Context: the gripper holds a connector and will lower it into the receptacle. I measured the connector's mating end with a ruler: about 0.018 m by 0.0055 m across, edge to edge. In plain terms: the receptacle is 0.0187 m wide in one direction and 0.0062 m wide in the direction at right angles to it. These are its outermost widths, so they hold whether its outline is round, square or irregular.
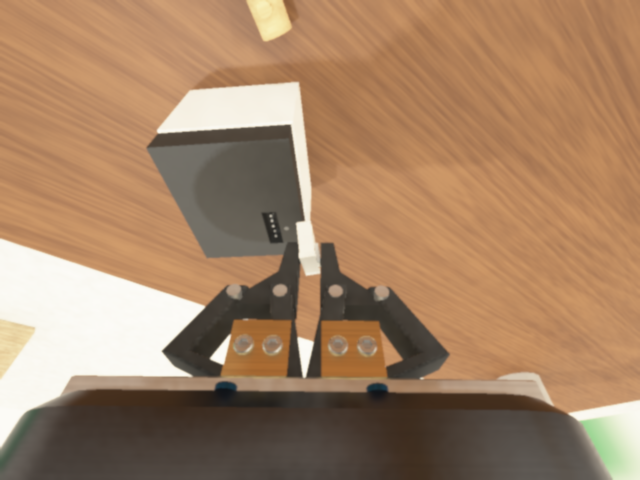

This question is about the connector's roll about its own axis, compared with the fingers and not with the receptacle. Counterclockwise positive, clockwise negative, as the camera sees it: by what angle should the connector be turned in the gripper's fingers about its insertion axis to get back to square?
-5°
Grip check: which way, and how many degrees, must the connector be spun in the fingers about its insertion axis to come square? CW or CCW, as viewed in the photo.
CW 5°
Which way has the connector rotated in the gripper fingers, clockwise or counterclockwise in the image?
Counterclockwise
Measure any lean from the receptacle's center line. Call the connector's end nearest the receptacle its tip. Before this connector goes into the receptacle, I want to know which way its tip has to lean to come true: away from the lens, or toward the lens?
Away from the lens
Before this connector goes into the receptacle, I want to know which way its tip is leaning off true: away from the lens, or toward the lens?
Toward the lens
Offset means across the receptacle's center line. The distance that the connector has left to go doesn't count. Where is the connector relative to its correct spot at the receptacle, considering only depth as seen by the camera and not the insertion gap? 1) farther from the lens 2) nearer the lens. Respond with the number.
2
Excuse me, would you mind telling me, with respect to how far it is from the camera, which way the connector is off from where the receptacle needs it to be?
Too near the camera
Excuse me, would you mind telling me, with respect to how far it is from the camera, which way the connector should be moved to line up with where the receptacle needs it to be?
Farther from the camera
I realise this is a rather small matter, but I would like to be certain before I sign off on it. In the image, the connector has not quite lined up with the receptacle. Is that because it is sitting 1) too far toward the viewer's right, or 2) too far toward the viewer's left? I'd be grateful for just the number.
1
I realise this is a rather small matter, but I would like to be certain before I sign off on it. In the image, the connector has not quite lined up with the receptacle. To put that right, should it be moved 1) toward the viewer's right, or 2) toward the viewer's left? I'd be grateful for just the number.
2
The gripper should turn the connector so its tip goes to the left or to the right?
So the tip goes to the right.
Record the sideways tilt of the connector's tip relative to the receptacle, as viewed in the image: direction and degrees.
Left, 10°
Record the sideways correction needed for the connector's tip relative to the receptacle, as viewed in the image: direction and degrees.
Right, 10°
